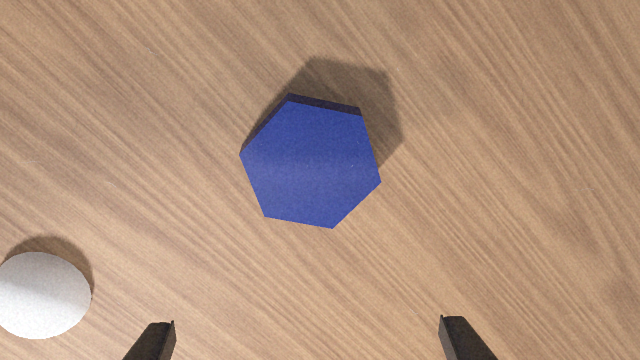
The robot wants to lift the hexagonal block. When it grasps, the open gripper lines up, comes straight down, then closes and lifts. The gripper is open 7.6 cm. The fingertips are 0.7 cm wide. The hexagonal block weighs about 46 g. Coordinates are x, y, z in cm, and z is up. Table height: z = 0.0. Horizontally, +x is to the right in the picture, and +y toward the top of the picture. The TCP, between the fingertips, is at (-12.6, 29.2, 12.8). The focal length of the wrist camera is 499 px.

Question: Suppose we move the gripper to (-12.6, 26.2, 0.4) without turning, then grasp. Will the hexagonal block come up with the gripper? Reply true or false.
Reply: false
